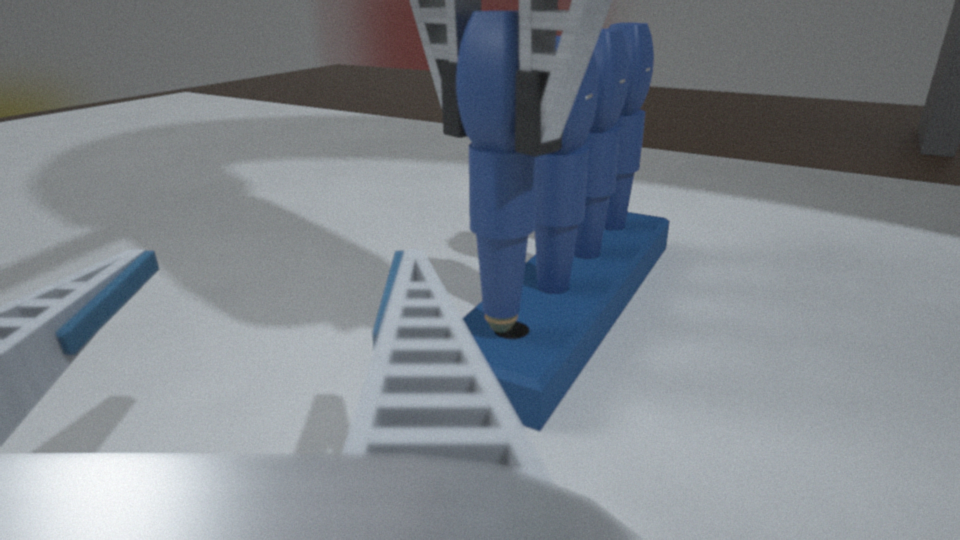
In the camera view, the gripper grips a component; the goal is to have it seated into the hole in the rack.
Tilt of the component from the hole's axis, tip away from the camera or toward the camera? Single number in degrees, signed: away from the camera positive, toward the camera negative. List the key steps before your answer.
If it were straight, the component would be seen about 59° from end-on
It's seen about 61° from end-on
Its upper end leans 61 - 59 = 2° away from the camera, so its tip points toward the camera
=> -2
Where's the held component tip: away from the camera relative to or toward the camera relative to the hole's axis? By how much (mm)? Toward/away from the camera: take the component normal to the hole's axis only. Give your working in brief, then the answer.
Tip at (501, 327), hole at (511, 329)
Gap along the axis ≈ 2.7 mm
Pushed straight in, it lands at (501, 335)
Its miss has a component of 5.7 px toward the camera
Scale that way ≈ 1.88 px/mm
Offset = 5.7 / 1.88 = 3.0 mm
=> Toward, 3.0 mm
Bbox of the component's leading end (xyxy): [491, 322, 511, 332]
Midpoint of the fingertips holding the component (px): (499, 141)
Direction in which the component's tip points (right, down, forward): [0.00, 0.91, 0.41]
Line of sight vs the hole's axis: 59°
